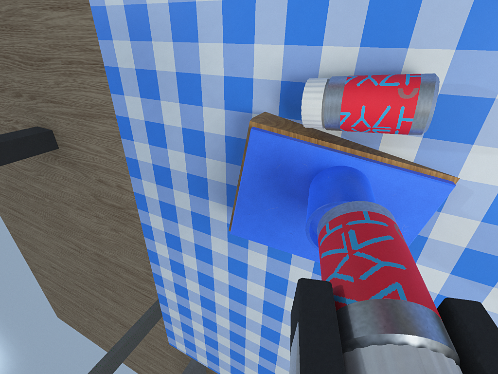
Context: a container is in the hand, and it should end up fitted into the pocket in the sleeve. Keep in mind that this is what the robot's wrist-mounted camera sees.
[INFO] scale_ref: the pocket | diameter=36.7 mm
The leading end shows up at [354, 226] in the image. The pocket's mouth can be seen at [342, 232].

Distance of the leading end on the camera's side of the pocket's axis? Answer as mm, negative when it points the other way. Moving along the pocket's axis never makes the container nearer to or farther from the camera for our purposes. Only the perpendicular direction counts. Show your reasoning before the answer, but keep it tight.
Leading end at [354, 226], pocket at [342, 232]
Gap along the axis ≈ 23.2 mm
Pushed straight in, it lands at [349, 198]
Its miss has a component of 33.3 px towards the camera
Scale that way ≈ 1.52 px/mm
Offset = 33.3 / 1.52 = 21.9 mm
Answer: 21.9

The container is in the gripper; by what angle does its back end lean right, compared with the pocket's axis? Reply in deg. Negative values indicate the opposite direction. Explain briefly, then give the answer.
Leading end at [354, 226]
50 mm back along its center line: [386, 350]
If it were straight, that would be at [371, 340]
The difference has a component of 15.3 px right
At about 4.0 px/mm, that's 15.3 / 4.0 = 3.8 mm
Its back end leans asin(3.8 / 50) = 4° that way, so its leading end points left
Answer: 4

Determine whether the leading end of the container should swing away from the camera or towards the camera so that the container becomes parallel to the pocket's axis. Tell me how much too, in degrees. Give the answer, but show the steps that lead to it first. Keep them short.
If it were straight, the container would be seen about 39° from end-on
It's seen about 44° from end-on
Its back end leans 44 - 39 = 5° away from the camera, so its leading end points towards the camera
Answer: away, 5°
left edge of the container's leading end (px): [321, 230]
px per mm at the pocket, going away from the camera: 1.4
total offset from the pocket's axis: 22.6 mm
